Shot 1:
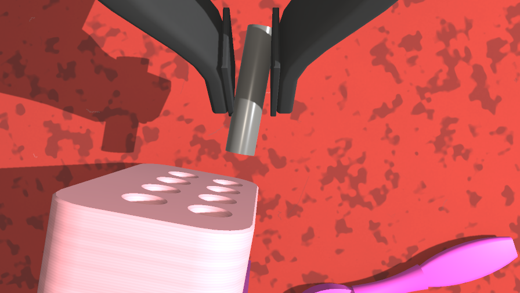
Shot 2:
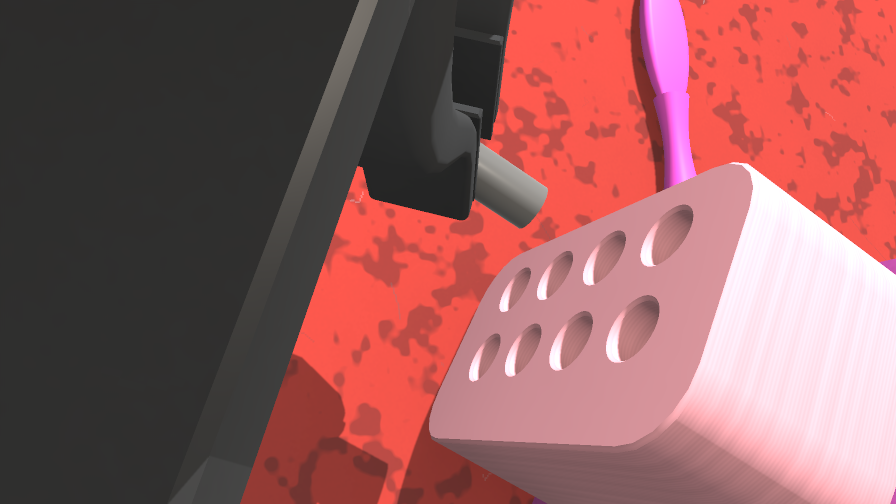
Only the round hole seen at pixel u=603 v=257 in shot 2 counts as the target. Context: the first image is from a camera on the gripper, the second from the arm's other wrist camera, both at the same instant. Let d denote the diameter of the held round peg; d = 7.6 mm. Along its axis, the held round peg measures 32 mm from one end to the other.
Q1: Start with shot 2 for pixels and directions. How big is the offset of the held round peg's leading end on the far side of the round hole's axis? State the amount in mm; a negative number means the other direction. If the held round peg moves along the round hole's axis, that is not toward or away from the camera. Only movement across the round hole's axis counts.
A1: 5.8
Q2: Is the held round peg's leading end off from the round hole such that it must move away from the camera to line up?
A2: no
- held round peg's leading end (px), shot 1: (239, 152)
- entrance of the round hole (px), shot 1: (217, 198)
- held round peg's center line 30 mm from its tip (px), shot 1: (260, 36)
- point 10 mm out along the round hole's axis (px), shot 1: (224, 159)
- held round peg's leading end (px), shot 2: (532, 207)
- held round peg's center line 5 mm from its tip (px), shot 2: (506, 190)
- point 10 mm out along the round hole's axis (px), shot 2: (550, 222)
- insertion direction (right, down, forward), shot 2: [0.82, 0.52, 0.23]
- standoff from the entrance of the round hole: 11.8 mm
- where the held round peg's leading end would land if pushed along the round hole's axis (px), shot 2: (592, 247)
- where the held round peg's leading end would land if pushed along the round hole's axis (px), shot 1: (231, 197)
